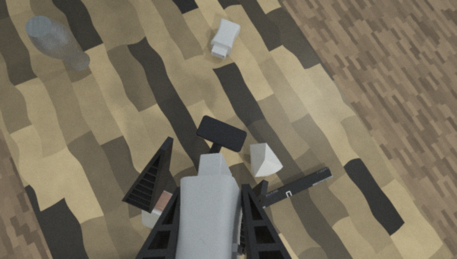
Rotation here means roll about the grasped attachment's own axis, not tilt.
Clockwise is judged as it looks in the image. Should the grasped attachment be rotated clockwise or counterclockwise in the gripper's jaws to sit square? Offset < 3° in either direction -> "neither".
clockwise
